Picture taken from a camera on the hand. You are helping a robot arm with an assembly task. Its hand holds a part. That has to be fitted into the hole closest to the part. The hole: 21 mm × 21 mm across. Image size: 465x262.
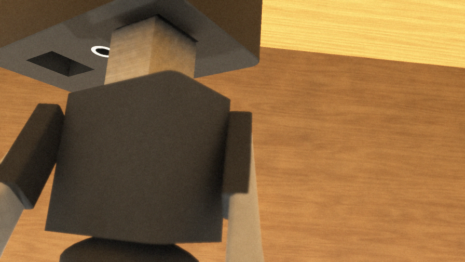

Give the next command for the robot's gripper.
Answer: Shift the part 1 mm right and 3 mm away from the camera. Then slide it straight in.

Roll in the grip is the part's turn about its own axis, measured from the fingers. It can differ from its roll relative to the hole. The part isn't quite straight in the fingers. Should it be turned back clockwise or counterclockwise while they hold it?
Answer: It should be turned back clockwise, 32 degrees.

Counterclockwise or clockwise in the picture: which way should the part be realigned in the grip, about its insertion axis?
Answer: clockwise

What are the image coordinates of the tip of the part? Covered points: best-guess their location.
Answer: (155, 35)

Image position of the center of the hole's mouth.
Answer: (158, 35)

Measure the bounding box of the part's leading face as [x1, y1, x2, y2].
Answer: [114, 15, 194, 52]

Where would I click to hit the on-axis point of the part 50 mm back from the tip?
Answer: (138, 177)

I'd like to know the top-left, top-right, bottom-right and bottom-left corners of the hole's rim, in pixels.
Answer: (115, 28), (158, 13), (198, 41), (157, 52)

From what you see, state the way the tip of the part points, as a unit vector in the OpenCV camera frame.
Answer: [0.06, -0.97, 0.24]

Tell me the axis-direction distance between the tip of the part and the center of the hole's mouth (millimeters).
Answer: 2 mm

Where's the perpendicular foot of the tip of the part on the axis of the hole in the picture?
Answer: (157, 40)

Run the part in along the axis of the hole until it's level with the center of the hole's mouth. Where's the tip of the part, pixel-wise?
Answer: (156, 30)
